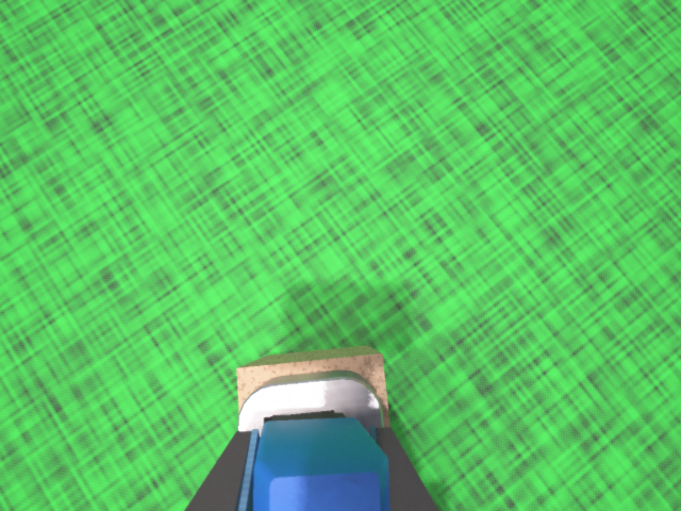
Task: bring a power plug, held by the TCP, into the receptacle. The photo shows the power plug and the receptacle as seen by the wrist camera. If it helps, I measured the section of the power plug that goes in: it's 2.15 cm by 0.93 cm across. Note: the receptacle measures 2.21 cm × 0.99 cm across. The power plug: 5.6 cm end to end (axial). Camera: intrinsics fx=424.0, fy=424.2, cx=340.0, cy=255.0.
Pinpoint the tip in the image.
[307, 429]

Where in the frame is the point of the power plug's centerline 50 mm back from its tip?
[322, 492]

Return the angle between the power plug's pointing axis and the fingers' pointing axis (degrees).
44 deg

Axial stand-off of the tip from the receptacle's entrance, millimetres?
Can't tell exactly when looking along the axis: probably 0 to 6 mm. A look from the side would help.

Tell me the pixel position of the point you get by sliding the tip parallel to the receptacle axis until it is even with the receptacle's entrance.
[308, 428]

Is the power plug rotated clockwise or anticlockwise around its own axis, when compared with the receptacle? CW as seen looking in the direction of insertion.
Clockwise

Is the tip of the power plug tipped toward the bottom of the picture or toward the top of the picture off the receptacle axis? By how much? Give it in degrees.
0 deg

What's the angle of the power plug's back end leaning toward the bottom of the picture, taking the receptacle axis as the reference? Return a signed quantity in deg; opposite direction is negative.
0

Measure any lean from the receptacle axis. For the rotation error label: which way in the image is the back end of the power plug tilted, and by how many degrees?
Right, 7°

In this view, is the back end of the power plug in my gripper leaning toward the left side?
No

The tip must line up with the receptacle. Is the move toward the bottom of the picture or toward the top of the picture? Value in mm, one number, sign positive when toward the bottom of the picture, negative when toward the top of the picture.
0

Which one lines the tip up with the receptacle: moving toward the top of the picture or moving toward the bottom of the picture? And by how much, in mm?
0 mm
